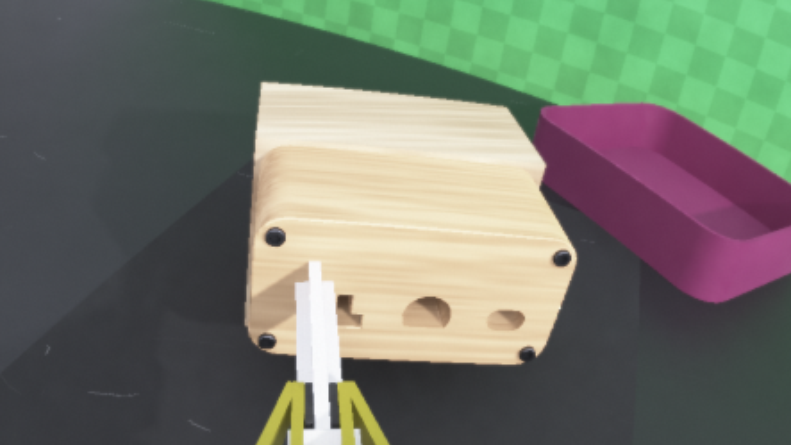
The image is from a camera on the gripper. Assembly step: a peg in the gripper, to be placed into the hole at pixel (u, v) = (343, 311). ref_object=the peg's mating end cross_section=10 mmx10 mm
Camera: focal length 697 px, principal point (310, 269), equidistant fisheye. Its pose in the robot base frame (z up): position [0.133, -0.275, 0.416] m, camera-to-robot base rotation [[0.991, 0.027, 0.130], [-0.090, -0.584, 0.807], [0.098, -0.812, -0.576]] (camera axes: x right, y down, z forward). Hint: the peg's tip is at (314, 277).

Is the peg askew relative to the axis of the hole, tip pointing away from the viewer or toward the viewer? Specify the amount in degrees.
0.0 degrees
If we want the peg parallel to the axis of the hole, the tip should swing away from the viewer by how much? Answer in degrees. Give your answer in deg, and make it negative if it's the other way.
0.0
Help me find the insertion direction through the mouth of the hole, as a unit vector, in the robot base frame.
[0.07, 1.00, 0.00]
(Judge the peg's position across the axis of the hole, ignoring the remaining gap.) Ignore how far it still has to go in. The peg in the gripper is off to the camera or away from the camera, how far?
To the camera, 13 mm.
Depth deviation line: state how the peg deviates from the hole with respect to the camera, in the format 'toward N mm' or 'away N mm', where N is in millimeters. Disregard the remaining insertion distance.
toward 13 mm
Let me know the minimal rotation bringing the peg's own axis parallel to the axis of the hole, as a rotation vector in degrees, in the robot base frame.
[0, 0, 0]
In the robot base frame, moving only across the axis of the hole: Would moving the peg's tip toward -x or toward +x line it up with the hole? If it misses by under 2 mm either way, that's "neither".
+x
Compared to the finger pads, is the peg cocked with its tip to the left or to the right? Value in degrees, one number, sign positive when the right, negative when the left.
-1.4
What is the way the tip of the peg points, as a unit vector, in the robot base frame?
[0.07, 1.00, 0.00]
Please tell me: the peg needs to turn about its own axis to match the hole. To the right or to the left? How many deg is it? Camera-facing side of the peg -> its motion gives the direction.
right, 5.8 degrees
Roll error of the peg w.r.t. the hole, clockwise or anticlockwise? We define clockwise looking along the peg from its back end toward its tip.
anticlockwise
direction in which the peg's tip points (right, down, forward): [-0.02, -0.58, 0.81]
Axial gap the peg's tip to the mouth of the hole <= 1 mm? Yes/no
yes
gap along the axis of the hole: 0 mm
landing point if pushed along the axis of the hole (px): (314, 276)
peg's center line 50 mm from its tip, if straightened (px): (321, 418)
